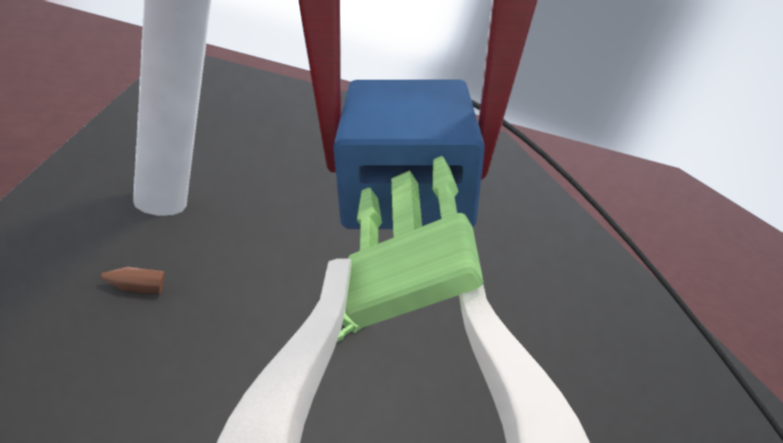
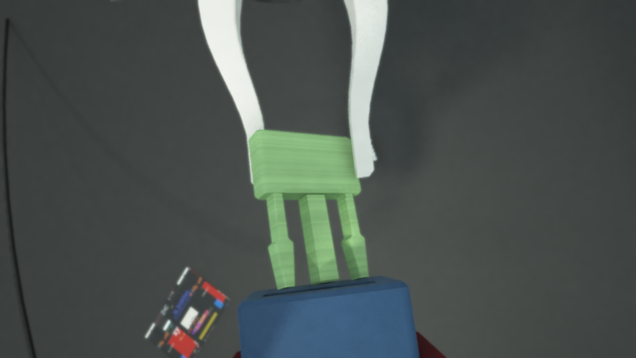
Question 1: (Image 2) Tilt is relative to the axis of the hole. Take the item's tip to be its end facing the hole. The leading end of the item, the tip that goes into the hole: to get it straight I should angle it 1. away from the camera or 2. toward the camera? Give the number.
1

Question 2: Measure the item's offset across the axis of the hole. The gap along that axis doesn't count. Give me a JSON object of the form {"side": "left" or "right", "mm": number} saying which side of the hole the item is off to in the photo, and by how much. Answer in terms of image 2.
{"side": "right", "mm": 1.9}

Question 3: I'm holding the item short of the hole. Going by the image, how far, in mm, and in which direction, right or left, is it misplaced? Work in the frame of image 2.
1.9 mm, right

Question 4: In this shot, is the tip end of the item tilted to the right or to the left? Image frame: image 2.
It's tilted to the right.

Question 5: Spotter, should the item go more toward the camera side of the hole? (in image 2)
Yes
